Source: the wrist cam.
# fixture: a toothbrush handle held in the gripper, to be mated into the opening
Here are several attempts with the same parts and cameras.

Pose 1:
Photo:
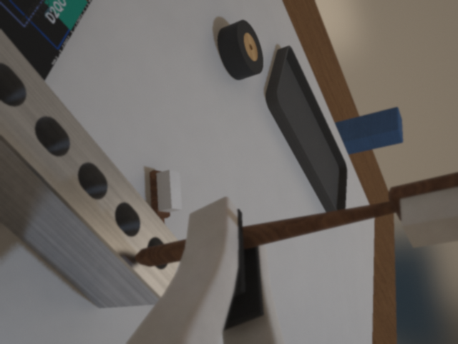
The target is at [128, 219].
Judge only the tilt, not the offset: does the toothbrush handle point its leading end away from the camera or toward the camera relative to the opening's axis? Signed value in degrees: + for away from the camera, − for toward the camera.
3
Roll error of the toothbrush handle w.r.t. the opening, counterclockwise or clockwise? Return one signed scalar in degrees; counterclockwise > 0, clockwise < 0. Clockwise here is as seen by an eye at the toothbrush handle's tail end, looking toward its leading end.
1
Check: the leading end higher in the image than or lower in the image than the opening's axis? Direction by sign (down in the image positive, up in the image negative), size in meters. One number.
0.0156

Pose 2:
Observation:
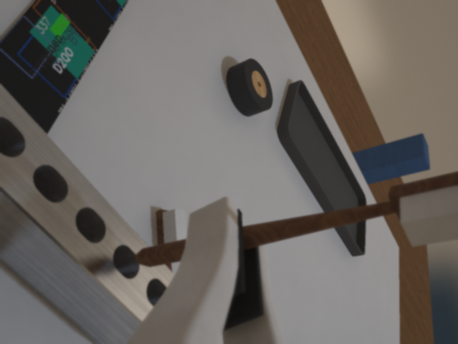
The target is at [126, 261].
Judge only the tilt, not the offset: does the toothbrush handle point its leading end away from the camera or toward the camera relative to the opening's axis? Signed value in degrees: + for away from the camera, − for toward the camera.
0
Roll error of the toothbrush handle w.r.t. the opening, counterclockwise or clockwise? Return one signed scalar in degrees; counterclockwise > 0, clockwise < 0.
0
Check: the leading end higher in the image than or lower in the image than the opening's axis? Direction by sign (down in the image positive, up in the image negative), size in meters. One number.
0.0000

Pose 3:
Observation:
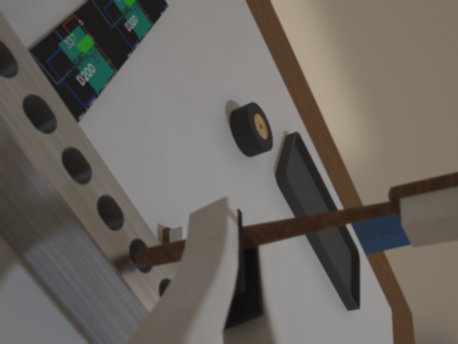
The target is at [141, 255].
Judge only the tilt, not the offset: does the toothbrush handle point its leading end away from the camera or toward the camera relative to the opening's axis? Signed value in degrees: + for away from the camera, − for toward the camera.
5
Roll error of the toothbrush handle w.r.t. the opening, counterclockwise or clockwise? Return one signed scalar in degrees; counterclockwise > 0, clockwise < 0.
12
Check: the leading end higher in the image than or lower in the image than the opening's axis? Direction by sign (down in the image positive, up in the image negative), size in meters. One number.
0.0011

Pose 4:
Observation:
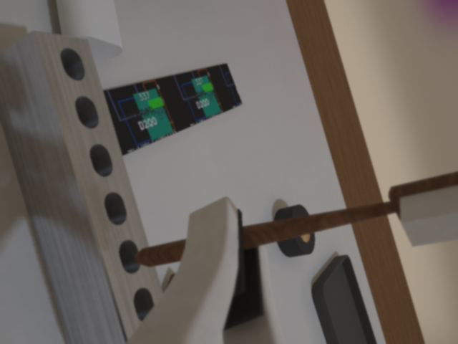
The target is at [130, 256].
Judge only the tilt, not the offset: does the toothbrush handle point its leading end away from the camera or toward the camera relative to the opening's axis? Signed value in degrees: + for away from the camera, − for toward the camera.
0
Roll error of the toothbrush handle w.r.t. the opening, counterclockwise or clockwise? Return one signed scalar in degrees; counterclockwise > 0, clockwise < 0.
33
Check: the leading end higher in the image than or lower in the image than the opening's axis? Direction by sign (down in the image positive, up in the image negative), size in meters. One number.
0.0018

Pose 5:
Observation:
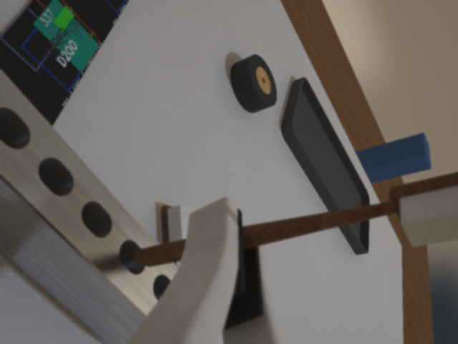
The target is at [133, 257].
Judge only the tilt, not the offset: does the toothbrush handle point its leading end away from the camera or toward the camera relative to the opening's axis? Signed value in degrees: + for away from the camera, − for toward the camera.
0
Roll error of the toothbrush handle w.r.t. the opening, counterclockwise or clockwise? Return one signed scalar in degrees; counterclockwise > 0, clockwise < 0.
0
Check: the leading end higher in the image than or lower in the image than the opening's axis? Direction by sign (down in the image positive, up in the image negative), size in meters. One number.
0.0012

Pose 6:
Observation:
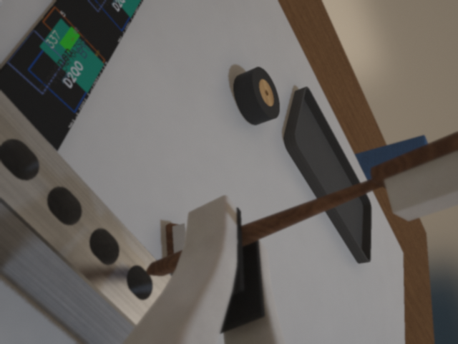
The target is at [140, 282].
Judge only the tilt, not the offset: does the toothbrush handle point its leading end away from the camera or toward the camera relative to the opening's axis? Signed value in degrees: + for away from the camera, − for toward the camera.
7
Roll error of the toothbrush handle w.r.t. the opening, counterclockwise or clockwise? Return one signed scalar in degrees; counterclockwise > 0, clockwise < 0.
28
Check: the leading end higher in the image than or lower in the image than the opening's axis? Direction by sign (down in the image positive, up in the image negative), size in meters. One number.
-0.0033

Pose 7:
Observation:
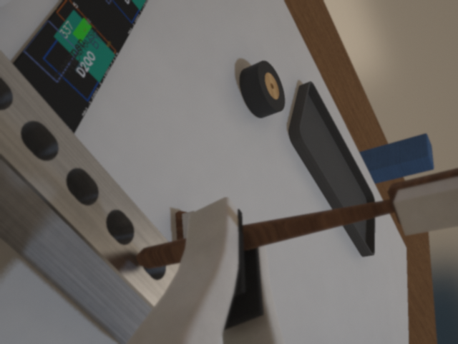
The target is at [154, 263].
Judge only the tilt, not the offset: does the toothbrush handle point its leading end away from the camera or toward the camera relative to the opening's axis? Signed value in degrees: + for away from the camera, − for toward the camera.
0
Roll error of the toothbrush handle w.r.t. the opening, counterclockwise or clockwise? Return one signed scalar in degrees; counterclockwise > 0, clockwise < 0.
-24
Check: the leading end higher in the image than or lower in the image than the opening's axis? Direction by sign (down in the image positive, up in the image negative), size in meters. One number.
-0.0023

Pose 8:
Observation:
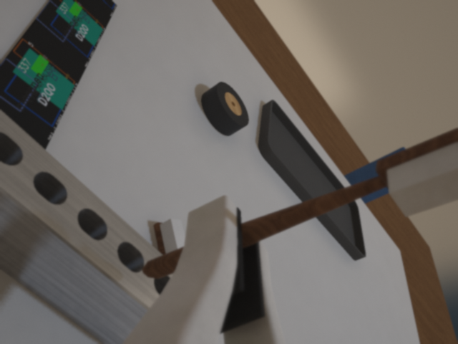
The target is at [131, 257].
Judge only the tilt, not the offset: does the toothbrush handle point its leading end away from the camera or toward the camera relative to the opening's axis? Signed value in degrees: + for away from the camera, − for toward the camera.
4
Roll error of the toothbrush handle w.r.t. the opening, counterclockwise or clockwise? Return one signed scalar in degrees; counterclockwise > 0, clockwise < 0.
0
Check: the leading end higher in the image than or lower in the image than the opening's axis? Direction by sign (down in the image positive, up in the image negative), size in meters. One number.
0.0082
